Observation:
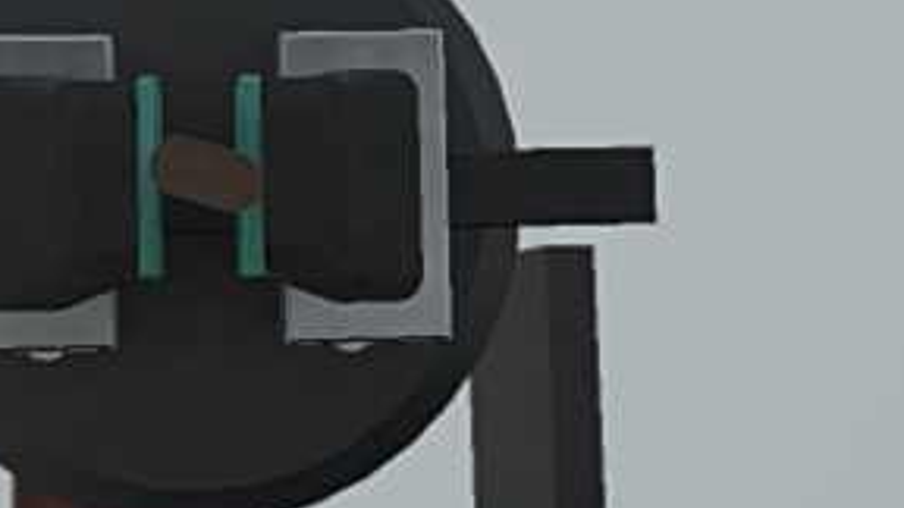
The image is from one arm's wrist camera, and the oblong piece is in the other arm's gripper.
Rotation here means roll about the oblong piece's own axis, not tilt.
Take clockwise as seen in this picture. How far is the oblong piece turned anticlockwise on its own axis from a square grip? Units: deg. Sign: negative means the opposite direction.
-19
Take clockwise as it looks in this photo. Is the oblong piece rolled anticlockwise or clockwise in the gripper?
clockwise
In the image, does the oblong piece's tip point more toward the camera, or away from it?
toward
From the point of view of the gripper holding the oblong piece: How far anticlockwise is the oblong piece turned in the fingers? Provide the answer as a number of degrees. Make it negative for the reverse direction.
+19
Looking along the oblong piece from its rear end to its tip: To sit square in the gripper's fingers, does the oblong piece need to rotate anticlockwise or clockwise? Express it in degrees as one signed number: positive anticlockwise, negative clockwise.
-19
